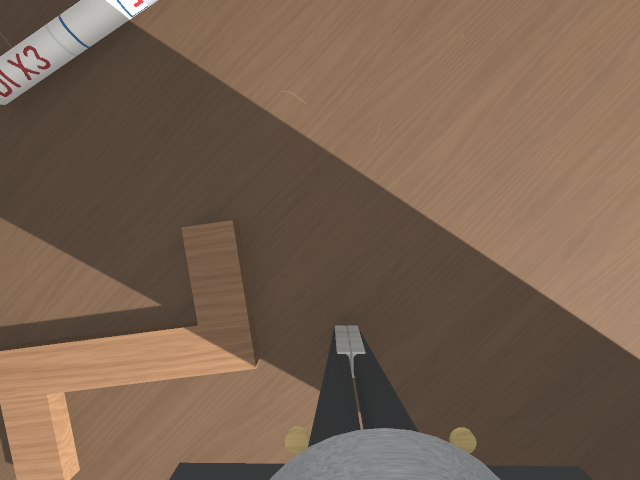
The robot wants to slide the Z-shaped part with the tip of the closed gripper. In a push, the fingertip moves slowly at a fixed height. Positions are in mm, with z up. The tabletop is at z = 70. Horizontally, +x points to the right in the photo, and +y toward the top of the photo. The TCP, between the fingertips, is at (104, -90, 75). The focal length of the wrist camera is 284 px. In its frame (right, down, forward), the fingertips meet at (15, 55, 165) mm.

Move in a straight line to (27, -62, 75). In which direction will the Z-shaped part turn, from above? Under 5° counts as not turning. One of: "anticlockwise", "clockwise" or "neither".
anticlockwise

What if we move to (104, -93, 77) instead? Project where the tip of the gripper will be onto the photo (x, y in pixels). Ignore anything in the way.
(346, 342)
